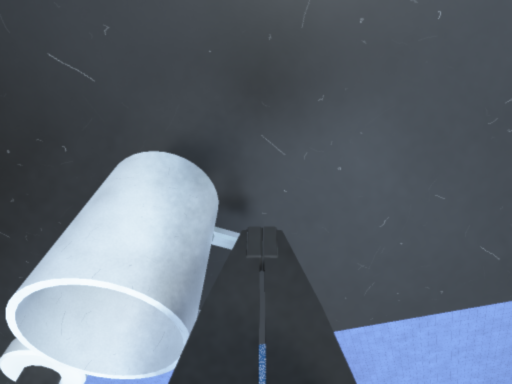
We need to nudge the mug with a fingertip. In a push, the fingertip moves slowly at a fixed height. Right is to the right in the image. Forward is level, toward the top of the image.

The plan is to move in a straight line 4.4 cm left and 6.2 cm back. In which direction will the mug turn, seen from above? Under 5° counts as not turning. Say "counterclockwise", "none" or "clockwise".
clockwise
